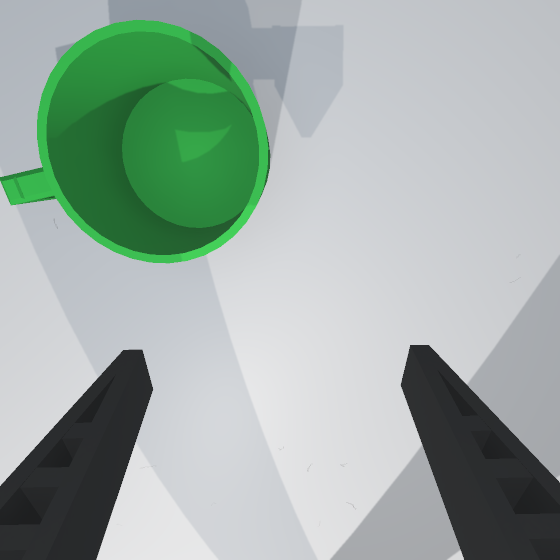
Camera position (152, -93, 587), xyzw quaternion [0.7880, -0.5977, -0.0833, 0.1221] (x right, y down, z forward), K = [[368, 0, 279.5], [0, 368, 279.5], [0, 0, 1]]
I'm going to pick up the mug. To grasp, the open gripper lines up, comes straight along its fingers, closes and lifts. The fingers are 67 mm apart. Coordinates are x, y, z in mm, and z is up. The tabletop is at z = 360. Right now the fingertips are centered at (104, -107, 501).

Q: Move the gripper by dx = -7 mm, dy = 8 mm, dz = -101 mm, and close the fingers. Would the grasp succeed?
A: No.
